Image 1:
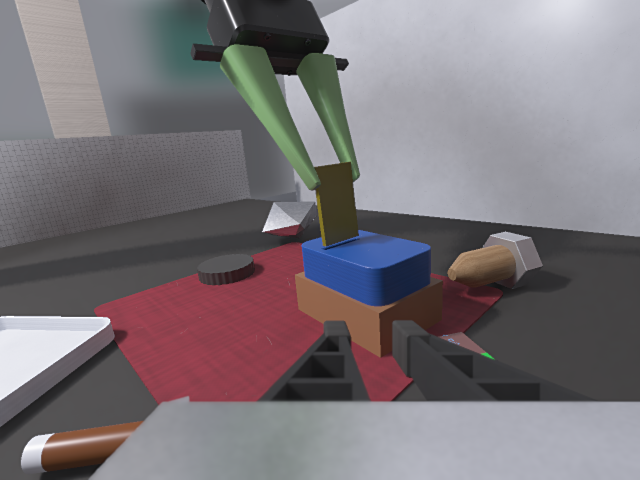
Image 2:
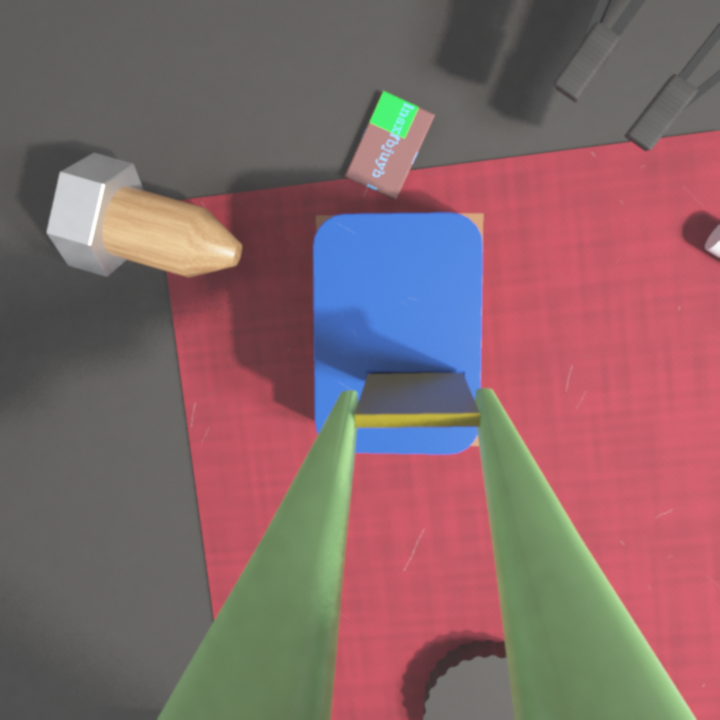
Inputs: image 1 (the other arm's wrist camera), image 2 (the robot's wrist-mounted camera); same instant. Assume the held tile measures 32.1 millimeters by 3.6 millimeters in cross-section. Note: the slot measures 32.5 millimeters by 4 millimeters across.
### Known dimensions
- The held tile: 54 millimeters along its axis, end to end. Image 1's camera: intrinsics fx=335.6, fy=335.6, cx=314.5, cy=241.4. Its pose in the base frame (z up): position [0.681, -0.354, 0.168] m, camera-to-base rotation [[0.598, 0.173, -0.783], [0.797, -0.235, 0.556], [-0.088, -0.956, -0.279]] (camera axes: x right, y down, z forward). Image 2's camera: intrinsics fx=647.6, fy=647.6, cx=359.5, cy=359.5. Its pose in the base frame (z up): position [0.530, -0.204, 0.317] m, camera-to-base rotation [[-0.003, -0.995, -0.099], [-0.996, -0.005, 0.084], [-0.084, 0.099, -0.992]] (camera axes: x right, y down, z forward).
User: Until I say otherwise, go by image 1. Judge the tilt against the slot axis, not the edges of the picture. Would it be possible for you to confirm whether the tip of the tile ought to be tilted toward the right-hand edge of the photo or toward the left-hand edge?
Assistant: It ought to be tilted toward the left-hand edge.
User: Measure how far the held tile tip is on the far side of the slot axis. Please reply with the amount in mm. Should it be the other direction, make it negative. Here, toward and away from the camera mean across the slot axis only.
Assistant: -0.1
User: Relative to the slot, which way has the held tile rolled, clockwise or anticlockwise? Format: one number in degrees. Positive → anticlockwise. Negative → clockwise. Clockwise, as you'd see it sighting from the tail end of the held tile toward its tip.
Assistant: 1.3
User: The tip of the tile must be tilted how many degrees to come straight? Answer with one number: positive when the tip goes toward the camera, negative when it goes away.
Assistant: -2.9°
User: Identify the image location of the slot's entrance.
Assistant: (341, 243)
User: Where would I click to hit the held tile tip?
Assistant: (341, 240)
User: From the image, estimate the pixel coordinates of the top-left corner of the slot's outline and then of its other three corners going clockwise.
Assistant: (322, 248), (355, 238), (359, 238), (325, 249)
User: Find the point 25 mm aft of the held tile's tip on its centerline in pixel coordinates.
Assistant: (337, 206)
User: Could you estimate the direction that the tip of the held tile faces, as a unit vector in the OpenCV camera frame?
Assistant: [0.14, 0.96, 0.23]
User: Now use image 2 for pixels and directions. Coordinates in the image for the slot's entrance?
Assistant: (415, 378)
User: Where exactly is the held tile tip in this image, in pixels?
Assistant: (415, 378)
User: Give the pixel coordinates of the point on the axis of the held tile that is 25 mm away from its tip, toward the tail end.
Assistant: (415, 395)
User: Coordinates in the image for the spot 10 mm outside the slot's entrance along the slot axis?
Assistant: (415, 382)
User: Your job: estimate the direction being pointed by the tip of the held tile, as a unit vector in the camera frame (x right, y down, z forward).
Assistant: [0.08, -0.17, 0.98]
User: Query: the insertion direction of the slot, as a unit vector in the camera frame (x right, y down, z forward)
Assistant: [0.08, -0.10, 0.99]
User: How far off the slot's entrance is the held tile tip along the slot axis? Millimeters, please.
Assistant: 2.2 mm
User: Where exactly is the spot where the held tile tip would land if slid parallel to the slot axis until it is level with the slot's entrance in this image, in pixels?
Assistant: (415, 377)
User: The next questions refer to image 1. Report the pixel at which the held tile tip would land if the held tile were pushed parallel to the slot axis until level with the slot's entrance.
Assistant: (341, 243)
